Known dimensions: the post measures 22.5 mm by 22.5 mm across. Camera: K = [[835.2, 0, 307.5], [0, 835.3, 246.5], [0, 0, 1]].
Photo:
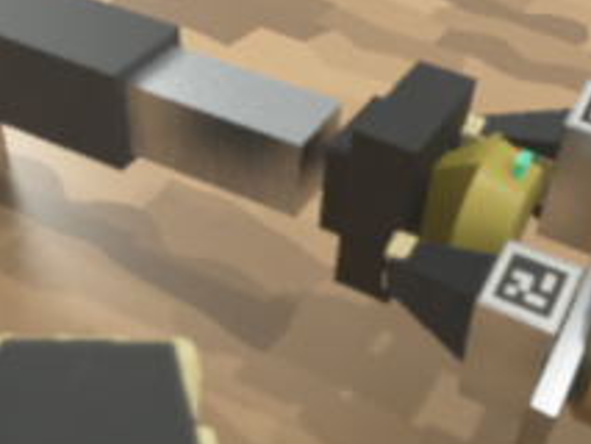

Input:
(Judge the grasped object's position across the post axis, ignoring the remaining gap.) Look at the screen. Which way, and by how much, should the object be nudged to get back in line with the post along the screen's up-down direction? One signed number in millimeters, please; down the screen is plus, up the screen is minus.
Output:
+2.1 mm
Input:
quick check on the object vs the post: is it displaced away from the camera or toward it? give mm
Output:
away from the camera, 5.3 mm
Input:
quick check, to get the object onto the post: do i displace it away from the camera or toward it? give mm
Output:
toward the camera, 5.3 mm
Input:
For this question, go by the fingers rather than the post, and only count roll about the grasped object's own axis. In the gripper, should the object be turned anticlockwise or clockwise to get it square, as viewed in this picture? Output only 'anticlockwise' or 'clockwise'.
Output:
anticlockwise
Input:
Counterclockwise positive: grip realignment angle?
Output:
+15°
